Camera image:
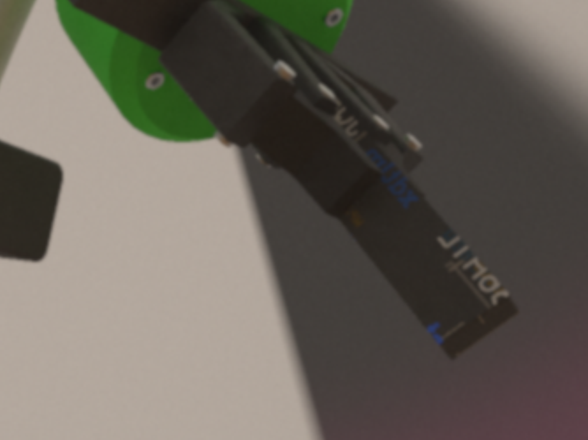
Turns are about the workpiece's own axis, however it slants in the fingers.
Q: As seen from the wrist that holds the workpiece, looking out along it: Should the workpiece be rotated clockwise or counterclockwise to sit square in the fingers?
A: Clockwise
